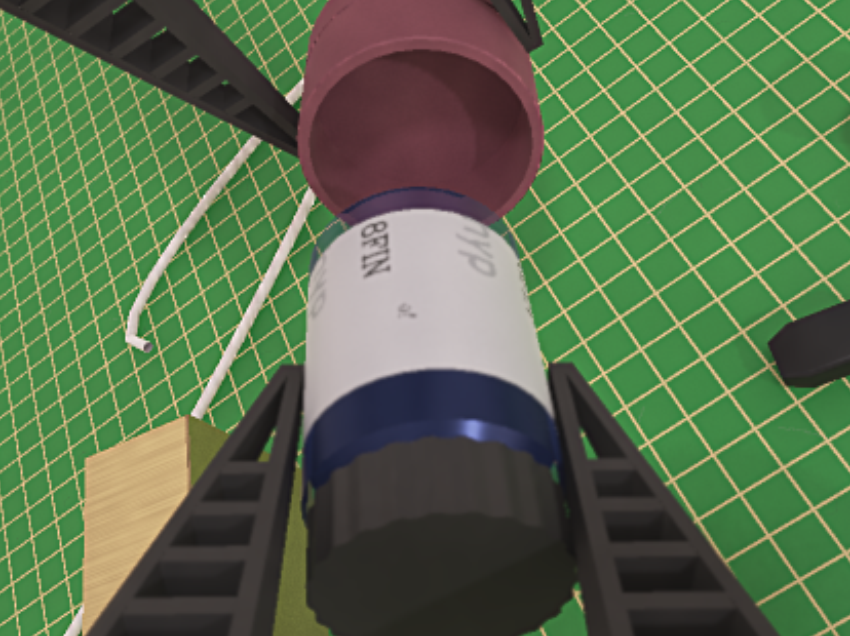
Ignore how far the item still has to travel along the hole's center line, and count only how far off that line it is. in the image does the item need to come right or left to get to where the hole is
right
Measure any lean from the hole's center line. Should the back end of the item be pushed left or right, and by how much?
Left, 2°
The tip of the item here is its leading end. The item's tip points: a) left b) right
a
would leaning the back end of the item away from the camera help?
yes
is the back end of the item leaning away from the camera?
no
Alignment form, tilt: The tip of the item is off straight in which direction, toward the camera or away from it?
The tip is off straight by 2° away from the camera.
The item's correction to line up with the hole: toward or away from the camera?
Toward
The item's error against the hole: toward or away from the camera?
Away
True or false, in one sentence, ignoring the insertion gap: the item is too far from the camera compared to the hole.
True, it is too far from the camera.
